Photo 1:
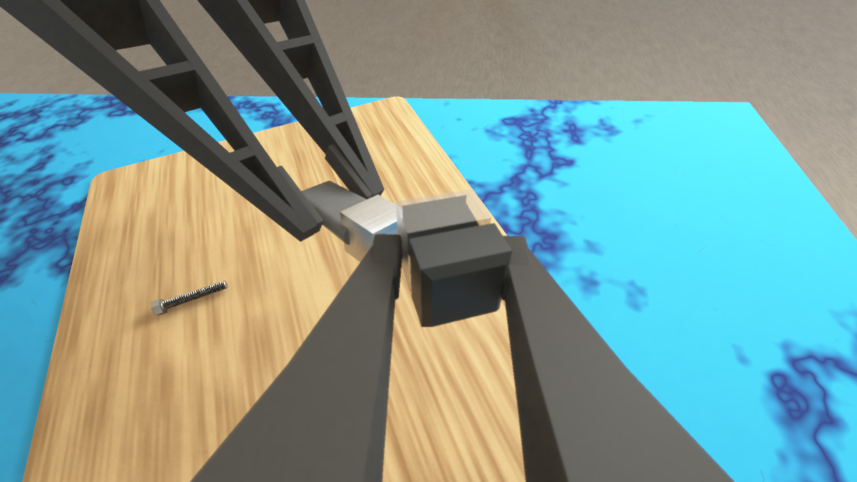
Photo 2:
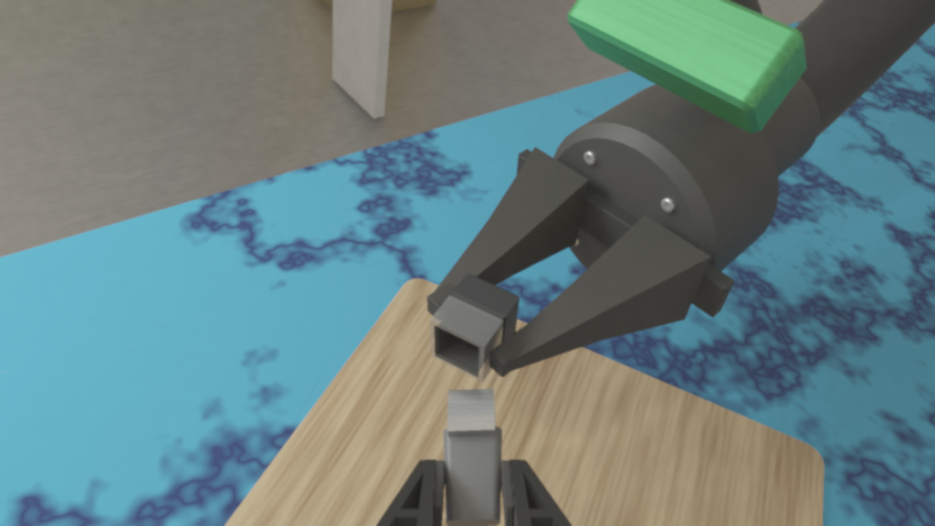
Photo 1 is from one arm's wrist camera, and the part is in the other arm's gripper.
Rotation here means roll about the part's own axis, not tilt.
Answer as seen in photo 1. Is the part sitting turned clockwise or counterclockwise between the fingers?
Clockwise
